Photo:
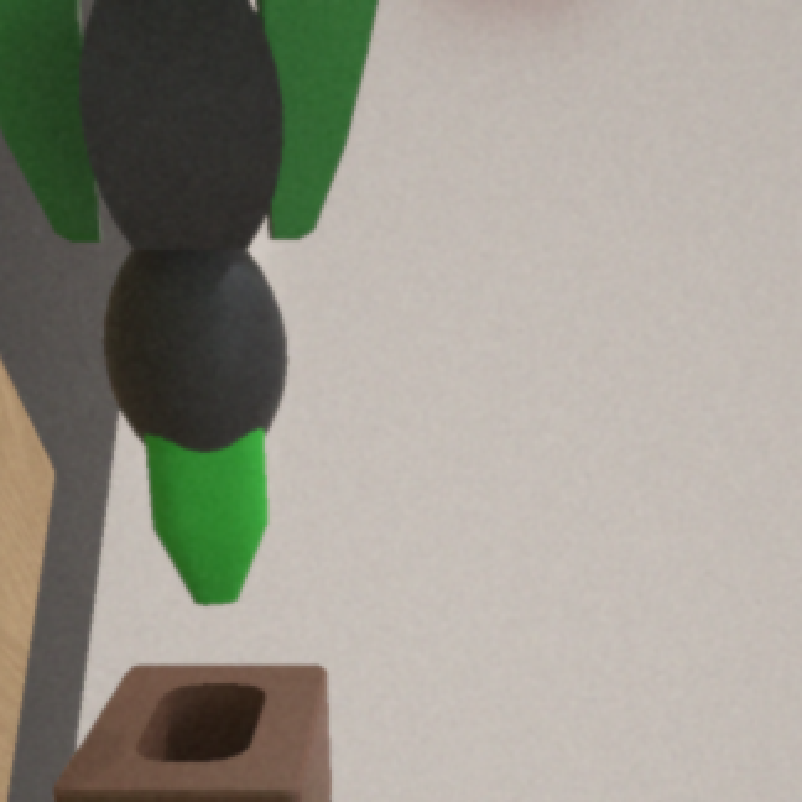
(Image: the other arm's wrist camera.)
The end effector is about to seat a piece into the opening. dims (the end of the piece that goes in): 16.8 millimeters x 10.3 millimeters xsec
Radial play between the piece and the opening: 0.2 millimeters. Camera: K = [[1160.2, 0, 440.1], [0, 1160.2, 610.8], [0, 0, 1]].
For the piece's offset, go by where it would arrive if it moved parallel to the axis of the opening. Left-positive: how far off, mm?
-2 mm
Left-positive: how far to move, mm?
2 mm
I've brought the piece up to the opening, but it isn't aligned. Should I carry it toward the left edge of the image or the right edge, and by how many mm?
The left edge, 2 mm
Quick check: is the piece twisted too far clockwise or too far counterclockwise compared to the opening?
counterclockwise
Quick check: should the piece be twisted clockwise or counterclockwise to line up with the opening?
clockwise
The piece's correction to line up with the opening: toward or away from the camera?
Toward
